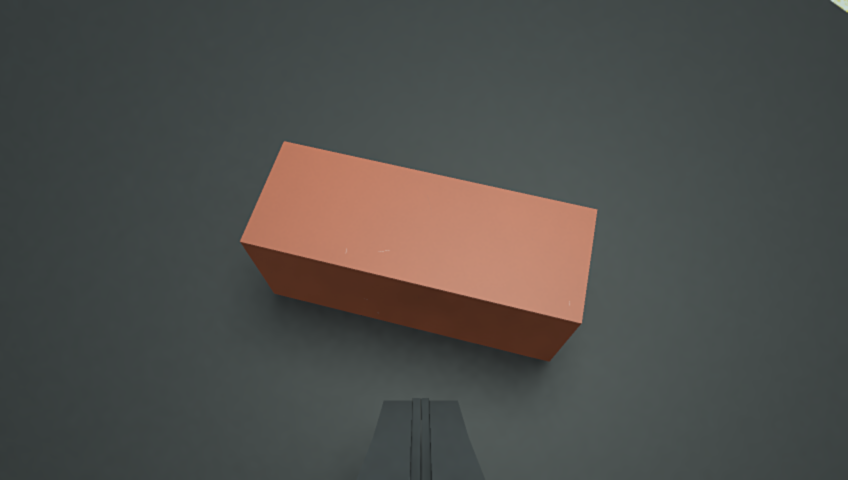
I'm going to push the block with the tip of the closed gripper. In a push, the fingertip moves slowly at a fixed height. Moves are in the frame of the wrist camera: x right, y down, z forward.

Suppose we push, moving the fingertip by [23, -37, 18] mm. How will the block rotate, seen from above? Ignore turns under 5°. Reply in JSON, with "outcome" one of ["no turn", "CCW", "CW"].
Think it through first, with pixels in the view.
The push goes from [420, 419] to [512, 253].
In the view, it goes mostly up.
The center of mass is at [421, 255]. Projected to the push's height, it's at [421, 240].
The push's line passes right of the center of mass.
Pushing up, right of the center of mass, turns it counterclockwise.
Answer: {"outcome": "CCW"}
